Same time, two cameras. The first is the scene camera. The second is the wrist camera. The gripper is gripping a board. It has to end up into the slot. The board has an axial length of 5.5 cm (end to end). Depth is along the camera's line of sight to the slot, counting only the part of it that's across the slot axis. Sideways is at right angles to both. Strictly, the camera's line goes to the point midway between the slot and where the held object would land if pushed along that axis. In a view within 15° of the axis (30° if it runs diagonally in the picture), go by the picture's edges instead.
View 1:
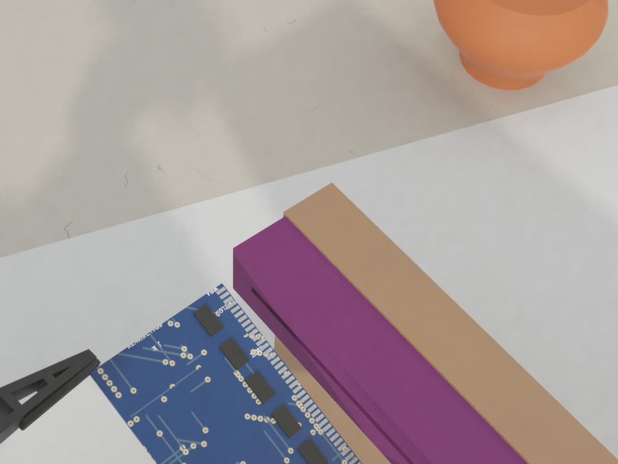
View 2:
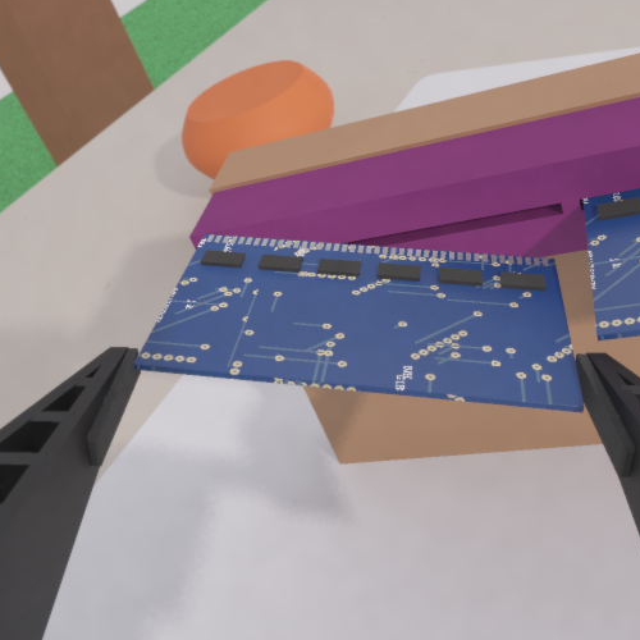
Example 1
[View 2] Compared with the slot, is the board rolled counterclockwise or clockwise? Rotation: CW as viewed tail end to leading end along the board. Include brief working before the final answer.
Across its leading end, its midline runs from (213, 237) to (545, 260)
Matched to the slot, that would run from (224, 282) to (544, 210)
So it's rolled about 19° clockwise
Answer: clockwise

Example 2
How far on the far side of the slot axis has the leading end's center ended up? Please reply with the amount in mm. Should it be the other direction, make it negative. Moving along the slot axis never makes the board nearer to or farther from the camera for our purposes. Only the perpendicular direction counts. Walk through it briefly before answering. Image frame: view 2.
View 2: leading end at (374, 248), slot at (389, 239)
View 1: leading end at (299, 384), slot at (328, 373)
Let g be the gap along the axis, d the offset away from view 2's camera, and s the offset to the right in view 2
s ≈ -3.3 mm
In view 2 it looks 2.9 mm out along the axis: 0.58 g + 0.82 d + 0.01 s = 2.9
In view 1 it looks 10.1 mm out along the axis: 0.93 g + 0.36 d + 0.05 s = 10.1
Solving: g = 13.3 mm, d = -5.8 mm
Answer: -5.8

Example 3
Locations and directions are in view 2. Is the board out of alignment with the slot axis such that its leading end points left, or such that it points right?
left

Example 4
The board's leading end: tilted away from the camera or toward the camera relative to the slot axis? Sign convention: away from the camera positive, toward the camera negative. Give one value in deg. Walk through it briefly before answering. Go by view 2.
Leading end at (374, 248)
50 mm back along its center line: (352, 370)
If it were straight, that would be at (339, 390)
The difference has a component of 21.1 px toward the camera
At about 3.54 px/mm, that's 21.1 / 3.54 = 6.0 mm
Its tail end leans asin(6.0 / 50) = 7° that way, so its leading end points away from the camera
Answer: 7
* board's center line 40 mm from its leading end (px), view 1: (209, 454)
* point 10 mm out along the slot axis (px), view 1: (306, 388)
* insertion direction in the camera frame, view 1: [0.77, -0.48, 0.42]
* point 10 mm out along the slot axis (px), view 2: (384, 261)
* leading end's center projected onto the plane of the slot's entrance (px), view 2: (381, 219)
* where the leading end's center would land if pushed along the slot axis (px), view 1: (329, 363)
